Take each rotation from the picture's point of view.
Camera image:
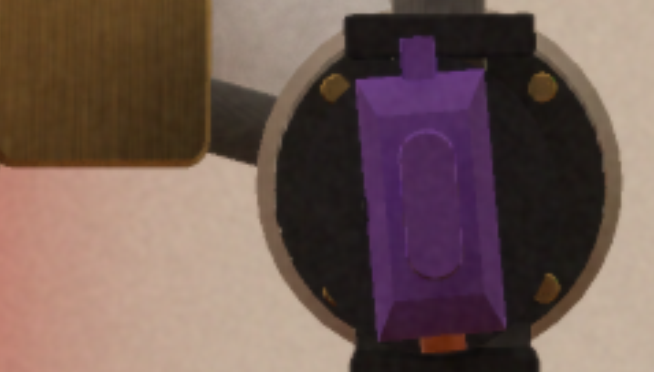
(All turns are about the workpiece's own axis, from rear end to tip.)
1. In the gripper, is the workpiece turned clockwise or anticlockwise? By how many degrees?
Anticlockwise, 4°
